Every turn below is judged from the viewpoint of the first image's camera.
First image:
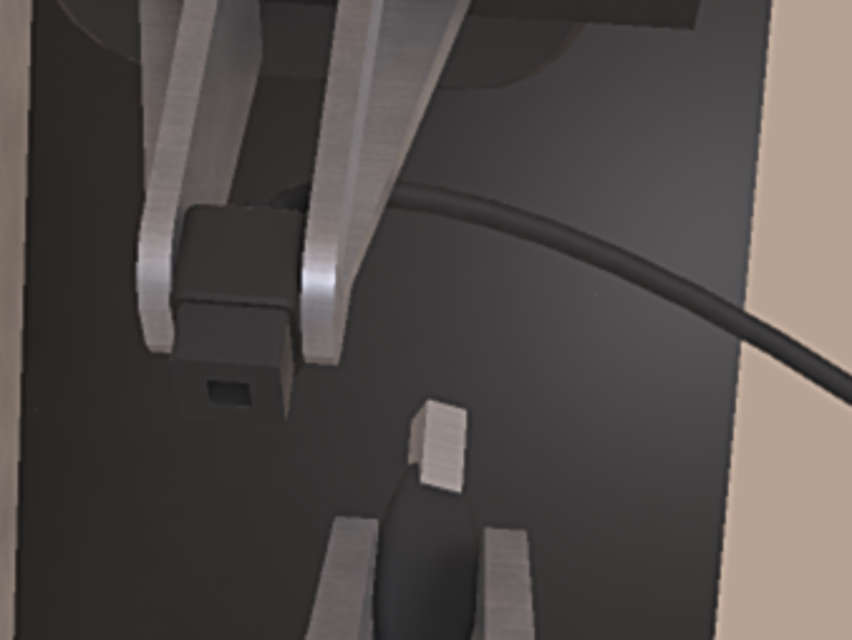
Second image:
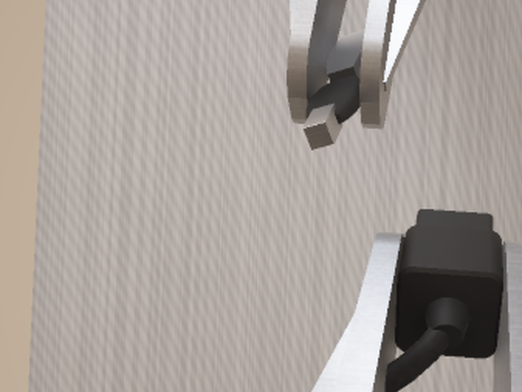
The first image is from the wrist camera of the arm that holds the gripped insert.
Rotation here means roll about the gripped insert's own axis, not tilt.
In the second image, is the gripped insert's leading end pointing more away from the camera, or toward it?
Toward
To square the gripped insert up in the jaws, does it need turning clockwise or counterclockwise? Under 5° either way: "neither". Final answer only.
Counterclockwise
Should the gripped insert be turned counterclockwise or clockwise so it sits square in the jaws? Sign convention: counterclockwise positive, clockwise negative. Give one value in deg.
+20
